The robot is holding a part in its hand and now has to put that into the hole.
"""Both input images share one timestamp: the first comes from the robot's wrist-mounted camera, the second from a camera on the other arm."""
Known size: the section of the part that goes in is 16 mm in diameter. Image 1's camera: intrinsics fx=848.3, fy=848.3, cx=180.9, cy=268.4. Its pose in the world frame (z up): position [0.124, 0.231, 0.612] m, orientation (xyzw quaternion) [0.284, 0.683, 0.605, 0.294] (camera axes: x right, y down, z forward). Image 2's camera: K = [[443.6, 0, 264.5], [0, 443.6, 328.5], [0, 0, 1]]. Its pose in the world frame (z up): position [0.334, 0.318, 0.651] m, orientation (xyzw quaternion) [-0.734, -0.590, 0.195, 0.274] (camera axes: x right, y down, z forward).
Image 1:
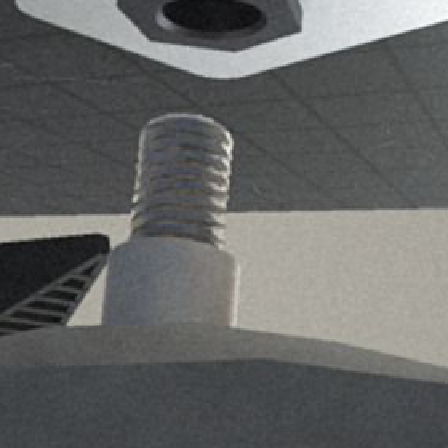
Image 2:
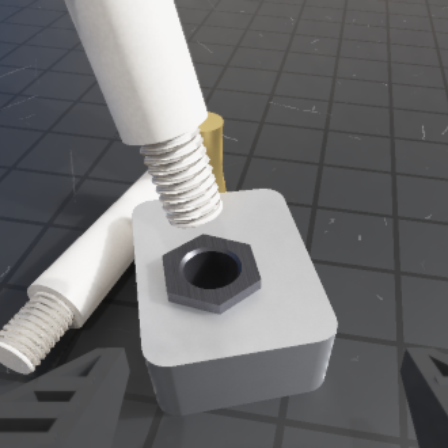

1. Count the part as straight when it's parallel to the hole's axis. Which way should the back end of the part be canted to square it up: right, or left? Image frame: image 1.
It should be canted right.
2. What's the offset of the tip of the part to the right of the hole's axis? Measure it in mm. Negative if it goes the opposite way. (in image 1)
-3
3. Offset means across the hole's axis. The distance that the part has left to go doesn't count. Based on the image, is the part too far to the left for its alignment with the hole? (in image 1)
Yes
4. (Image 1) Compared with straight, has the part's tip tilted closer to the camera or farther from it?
Farther from the camera.
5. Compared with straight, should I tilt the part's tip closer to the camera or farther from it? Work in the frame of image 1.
Closer to the camera.
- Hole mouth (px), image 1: (211, 19)
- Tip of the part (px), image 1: (186, 136)
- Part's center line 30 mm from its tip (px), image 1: (170, 301)
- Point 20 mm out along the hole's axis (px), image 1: (204, 131)
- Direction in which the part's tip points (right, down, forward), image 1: [0.09, -0.92, 0.37]
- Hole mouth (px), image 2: (210, 267)
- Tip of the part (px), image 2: (196, 214)
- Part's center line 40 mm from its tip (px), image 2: (136, 48)
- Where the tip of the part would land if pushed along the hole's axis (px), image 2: (201, 271)
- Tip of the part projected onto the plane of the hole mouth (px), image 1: (193, 16)
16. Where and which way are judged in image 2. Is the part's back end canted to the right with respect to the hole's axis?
No
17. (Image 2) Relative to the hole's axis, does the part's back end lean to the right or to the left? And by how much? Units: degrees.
Left, 13 deg
